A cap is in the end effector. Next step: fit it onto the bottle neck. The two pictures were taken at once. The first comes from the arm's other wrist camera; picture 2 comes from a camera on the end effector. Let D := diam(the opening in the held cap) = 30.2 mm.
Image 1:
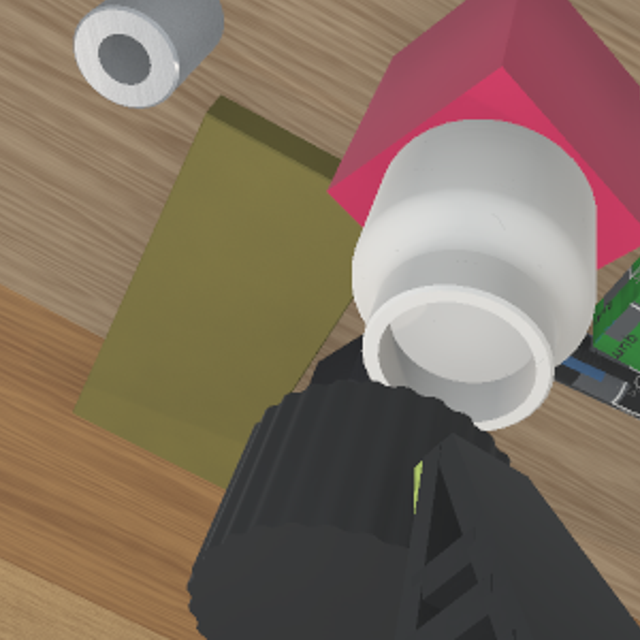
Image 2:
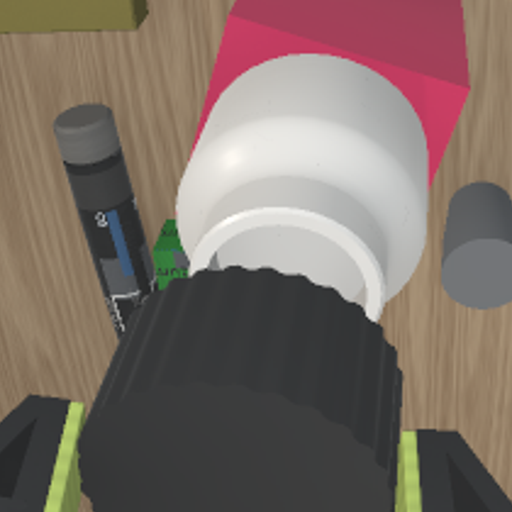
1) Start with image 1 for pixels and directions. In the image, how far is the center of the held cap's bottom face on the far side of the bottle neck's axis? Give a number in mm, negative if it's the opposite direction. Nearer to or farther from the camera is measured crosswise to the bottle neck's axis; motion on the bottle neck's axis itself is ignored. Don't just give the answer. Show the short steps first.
Image 1: leading end at (381, 484), bottle neck at (455, 364)
Image 2: leading end at (259, 378), bottle neck at (285, 291)
Let g be the gap along the axis, d the offset away from image 1's camera, and s the offset to the right in image 1
s ≈ -6.3 mm
In image 1 it looks 16.2 mm out along the axis: 0.7 g + 0.72 d + 0.02 s = 16.2
In image 2 it looks -0.8 mm across the axis (right is positive): -0.84 d + 0.55 s = -0.8
Solving: g = 26.6 mm, d = -3.2 mm
So: -3.2
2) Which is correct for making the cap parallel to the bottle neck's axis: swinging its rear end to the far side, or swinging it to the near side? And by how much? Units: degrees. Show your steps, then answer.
If it were straight, the cap would be seen about 52° from end-on
It's seen about 52° from end-on
Its rear end leans 52 - 52 = 0°
So: 0°
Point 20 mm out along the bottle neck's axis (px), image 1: (434, 471)
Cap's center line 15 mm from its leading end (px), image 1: (352, 595)
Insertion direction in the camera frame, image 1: [0.19, -0.48, 0.86]
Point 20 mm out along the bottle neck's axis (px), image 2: (265, 382)
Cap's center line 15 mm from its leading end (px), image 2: (238, 467)
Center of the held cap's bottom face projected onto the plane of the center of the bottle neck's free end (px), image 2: (287, 254)
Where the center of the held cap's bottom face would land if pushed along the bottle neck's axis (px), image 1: (418, 339)
